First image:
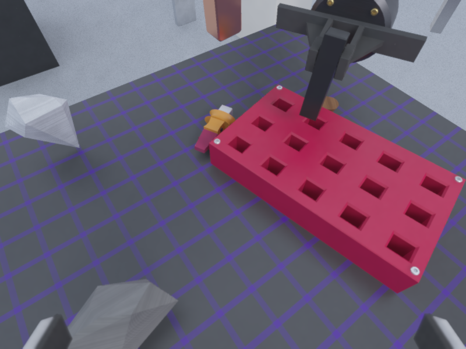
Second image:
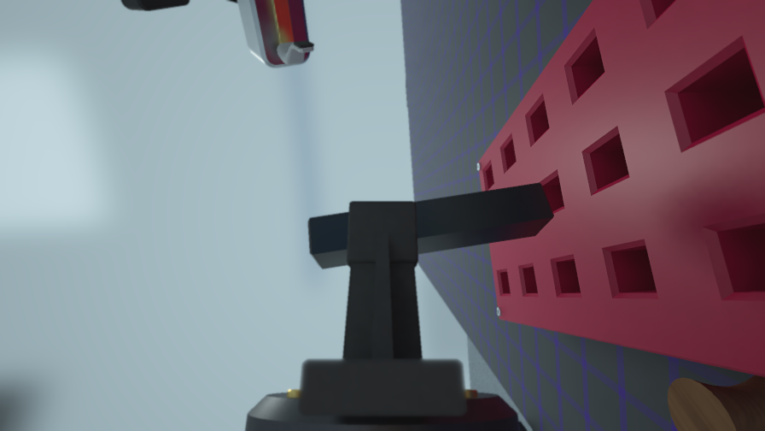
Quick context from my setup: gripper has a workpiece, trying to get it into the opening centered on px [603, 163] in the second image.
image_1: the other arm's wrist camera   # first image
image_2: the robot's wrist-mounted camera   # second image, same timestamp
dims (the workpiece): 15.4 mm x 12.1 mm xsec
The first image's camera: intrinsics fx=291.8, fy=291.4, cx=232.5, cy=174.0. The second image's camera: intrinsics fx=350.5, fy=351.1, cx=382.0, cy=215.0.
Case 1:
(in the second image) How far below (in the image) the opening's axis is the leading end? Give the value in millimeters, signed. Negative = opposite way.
13.9

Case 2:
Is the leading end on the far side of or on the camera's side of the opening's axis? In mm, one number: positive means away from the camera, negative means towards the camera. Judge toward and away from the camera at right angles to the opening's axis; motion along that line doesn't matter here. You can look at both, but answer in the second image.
-3.8

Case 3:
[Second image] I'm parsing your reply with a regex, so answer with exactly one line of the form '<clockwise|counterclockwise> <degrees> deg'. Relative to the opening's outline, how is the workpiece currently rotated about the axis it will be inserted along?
counterclockwise 12 deg

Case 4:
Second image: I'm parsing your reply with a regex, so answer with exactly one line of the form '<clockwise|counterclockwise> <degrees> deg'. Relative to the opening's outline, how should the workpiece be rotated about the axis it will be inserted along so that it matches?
clockwise 12 deg

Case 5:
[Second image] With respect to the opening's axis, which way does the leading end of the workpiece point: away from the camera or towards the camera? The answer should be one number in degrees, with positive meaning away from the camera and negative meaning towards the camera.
1

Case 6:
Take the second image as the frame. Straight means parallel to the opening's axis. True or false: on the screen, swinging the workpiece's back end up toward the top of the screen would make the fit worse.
False

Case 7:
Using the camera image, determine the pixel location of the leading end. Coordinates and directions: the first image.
x=309, y=114

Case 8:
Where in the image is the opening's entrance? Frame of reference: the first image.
x=295, y=141

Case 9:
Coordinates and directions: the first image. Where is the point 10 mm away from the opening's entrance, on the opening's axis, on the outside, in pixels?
x=297, y=134

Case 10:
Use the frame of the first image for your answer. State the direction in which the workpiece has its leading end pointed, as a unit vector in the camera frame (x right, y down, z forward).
[-0.07, 0.62, 0.78]

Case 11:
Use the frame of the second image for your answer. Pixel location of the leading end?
x=540, y=209

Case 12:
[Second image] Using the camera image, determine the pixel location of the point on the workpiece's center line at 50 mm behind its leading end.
x=387, y=233

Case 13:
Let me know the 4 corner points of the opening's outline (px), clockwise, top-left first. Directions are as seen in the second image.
x=585, y=153, x=615, y=132, x=624, y=173, x=592, y=190

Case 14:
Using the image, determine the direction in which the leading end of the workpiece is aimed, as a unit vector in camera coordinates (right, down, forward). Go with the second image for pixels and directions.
[0.99, -0.15, 0.02]

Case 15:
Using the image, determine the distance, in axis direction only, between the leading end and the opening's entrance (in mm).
23.7 mm

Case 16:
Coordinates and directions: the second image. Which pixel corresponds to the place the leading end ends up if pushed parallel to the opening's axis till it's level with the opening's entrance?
x=612, y=204

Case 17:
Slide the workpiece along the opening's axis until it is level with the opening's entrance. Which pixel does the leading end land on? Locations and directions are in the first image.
x=303, y=133

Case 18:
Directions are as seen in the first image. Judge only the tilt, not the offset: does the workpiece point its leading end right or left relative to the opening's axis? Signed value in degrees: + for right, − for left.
-2

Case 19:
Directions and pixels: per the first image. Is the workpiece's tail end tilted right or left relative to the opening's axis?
Right

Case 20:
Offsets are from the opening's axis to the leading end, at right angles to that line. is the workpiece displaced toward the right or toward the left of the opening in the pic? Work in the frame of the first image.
toward the right

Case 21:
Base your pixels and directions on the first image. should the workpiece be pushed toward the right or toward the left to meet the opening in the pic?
toward the left
